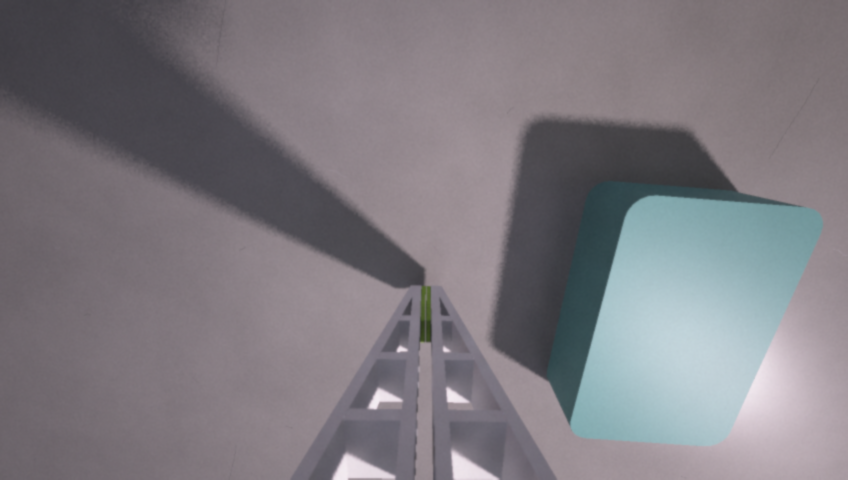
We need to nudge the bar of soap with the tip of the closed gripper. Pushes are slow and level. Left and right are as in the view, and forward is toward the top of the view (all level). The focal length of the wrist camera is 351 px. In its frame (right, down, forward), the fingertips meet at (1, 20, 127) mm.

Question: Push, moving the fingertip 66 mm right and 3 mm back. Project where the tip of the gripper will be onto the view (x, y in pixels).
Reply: (607, 303)

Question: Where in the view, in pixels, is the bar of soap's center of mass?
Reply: (657, 315)

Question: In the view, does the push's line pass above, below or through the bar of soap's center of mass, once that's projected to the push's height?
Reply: Through it

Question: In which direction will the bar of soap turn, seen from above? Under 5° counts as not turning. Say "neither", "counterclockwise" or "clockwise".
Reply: neither

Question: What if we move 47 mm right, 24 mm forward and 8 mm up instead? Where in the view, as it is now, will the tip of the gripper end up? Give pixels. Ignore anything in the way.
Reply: (573, 240)
